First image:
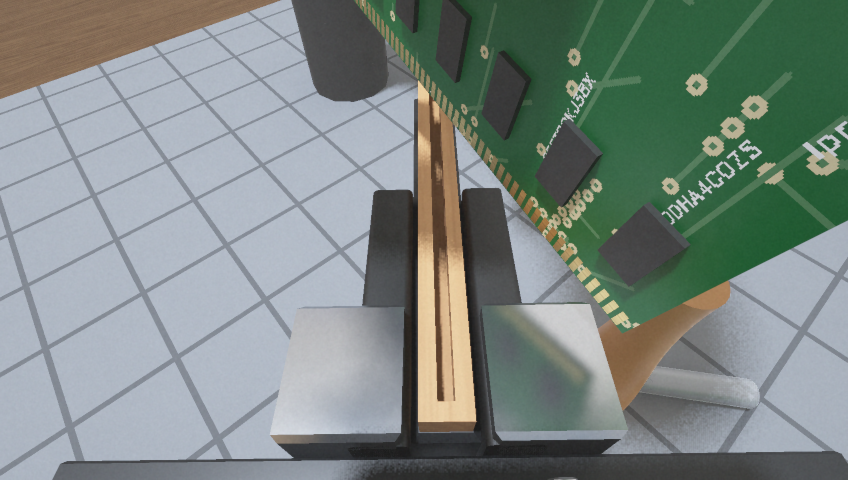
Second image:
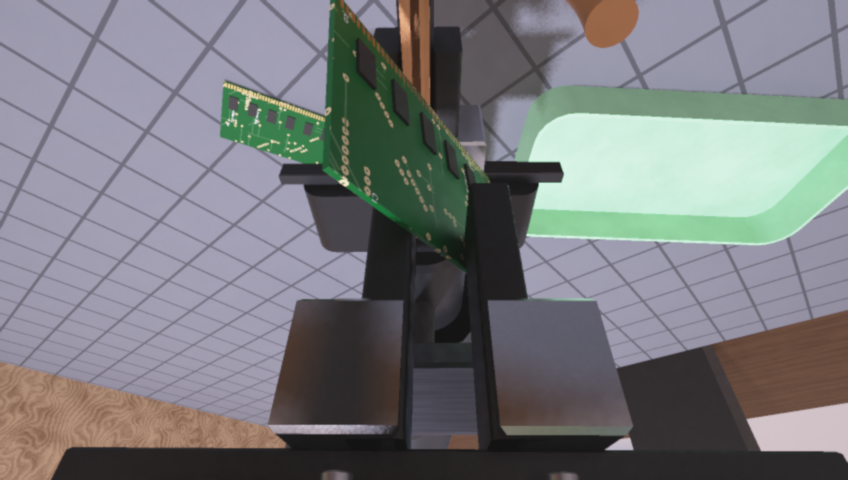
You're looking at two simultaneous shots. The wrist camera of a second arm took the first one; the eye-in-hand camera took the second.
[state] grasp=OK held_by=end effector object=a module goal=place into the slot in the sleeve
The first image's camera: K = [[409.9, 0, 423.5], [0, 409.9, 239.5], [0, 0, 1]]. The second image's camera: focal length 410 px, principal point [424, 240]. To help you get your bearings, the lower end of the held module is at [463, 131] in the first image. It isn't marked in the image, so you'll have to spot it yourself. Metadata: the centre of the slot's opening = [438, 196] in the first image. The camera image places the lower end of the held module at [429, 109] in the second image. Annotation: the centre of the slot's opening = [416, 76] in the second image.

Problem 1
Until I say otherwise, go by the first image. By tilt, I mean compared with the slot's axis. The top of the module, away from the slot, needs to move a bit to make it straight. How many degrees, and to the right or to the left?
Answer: 6° to the left

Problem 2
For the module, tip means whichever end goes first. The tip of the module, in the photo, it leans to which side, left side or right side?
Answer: left

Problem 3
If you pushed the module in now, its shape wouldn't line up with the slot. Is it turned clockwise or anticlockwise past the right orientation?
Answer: It's turned anticlockwise past it.

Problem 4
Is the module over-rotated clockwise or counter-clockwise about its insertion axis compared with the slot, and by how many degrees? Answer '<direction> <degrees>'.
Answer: counter-clockwise 31

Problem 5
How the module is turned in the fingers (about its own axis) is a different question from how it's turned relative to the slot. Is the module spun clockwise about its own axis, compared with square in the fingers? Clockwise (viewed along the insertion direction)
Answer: No

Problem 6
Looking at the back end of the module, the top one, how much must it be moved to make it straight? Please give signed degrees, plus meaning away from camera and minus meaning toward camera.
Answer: +9°

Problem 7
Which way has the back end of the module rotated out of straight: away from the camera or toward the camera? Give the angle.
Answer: Toward the camera, 9°

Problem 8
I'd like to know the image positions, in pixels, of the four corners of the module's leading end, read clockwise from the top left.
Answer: [356, 5], [363, 3], [619, 316], [611, 321]

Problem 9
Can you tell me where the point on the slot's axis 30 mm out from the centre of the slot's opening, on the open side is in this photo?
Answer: [439, 74]

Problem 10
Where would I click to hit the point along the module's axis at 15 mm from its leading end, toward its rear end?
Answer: [478, 65]

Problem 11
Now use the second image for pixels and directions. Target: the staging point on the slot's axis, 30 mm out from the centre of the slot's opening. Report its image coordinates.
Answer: [414, 129]

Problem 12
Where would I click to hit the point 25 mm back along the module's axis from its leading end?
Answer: [437, 171]

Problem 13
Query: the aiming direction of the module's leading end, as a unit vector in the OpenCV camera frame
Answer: [-0.09, -0.86, 0.49]

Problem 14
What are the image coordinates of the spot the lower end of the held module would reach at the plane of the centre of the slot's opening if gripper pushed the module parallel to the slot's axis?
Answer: [429, 78]

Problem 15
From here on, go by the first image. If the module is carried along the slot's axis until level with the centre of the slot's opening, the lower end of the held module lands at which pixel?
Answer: [458, 198]
